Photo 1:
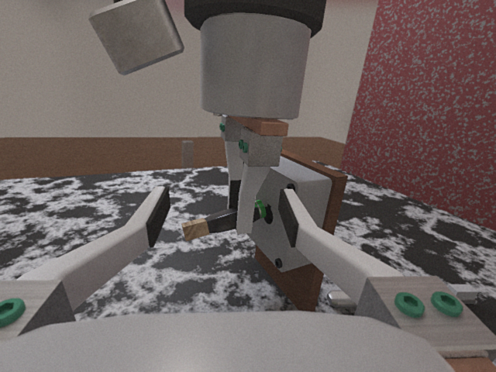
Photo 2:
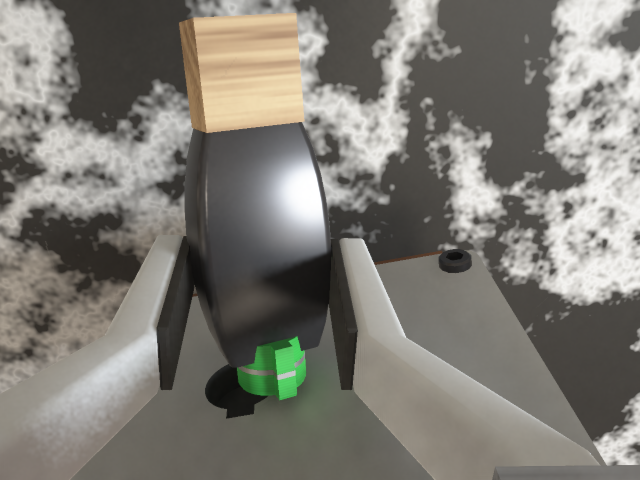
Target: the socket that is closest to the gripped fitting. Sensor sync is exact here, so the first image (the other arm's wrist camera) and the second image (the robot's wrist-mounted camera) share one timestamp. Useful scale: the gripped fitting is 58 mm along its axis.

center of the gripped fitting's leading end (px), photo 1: [262, 209]
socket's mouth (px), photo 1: [267, 215]
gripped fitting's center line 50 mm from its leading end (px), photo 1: [195, 228]
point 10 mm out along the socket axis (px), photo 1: [255, 217]
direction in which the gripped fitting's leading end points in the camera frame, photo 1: [0.92, -0.23, 0.31]
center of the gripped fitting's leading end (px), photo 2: [272, 378]
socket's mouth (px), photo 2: [242, 382]
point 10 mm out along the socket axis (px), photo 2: [229, 335]
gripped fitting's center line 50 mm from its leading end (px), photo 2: [242, 72]
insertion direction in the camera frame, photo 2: [0.16, 0.88, 0.44]
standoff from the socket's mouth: 1.3 mm
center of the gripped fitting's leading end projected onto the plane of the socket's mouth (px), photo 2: [274, 384]
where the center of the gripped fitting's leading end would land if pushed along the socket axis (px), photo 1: [264, 209]

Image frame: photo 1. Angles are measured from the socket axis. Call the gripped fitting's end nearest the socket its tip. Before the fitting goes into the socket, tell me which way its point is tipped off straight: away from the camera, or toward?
Toward

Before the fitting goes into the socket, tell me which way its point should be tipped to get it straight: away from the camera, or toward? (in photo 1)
Away

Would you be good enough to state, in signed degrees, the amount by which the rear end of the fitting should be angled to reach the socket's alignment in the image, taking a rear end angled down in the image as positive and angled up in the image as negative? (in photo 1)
-6°

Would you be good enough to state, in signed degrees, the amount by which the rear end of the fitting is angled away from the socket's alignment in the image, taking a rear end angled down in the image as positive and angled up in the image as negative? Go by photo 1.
+6°

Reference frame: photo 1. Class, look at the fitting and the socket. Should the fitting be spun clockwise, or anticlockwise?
clockwise

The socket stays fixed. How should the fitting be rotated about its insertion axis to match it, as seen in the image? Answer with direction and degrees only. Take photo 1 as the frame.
clockwise 21 degrees

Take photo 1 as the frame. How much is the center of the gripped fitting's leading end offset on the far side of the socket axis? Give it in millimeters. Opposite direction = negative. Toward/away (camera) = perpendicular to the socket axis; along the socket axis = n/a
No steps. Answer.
+3.7

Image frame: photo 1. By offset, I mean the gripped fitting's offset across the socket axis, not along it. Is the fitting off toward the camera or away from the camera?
away from the camera

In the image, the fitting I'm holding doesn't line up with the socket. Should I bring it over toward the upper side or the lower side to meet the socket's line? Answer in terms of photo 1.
lower

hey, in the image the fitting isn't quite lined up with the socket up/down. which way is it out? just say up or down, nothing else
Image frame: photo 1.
up
